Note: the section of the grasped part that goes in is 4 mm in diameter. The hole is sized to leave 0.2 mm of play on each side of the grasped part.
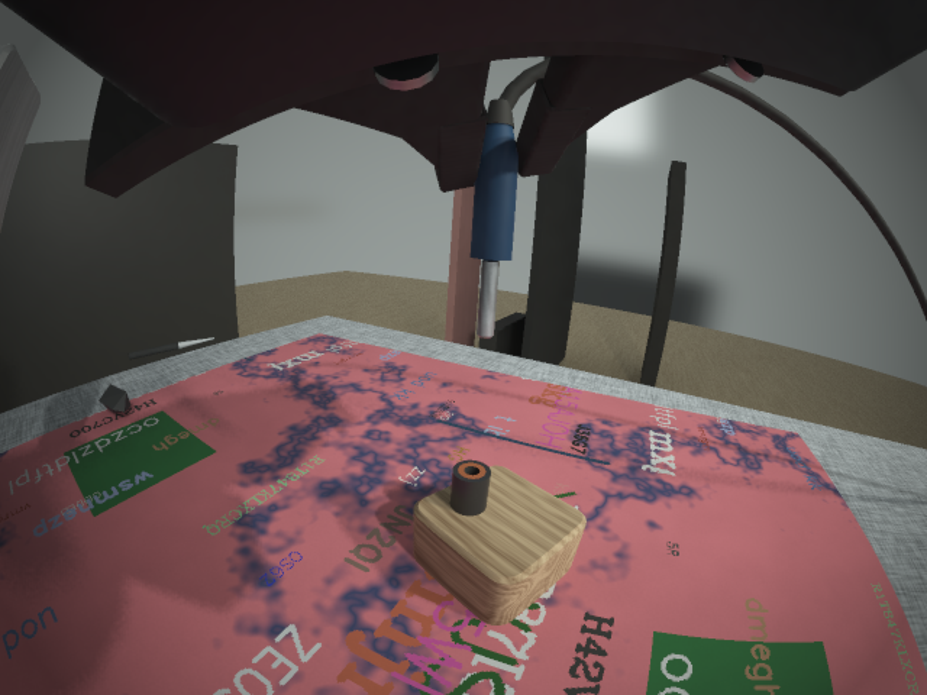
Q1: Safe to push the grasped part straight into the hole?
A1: Yes. It's lined up and straight, so push it straight in.
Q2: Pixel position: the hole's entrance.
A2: x=471, y=470
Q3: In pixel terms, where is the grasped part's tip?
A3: x=484, y=336
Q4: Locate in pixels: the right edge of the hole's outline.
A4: x=479, y=471
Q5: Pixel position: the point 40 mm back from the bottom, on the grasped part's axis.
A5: x=497, y=160
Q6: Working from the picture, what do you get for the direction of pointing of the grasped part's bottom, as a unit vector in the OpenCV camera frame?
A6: [-0.06, 0.95, 0.30]
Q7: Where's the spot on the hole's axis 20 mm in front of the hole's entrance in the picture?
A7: x=478, y=404
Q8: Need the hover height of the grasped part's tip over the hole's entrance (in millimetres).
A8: 37.4 mm
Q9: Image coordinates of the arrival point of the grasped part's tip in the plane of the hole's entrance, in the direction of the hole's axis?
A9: x=472, y=470
